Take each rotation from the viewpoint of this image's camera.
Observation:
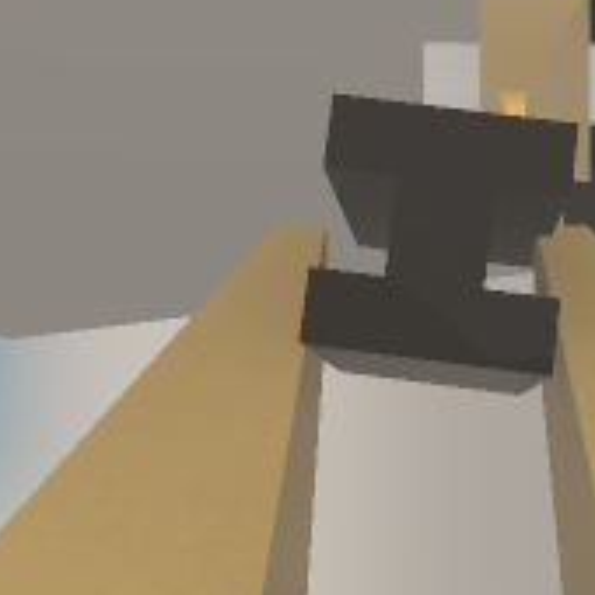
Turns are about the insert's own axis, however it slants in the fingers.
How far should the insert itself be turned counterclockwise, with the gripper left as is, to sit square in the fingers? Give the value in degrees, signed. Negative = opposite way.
7
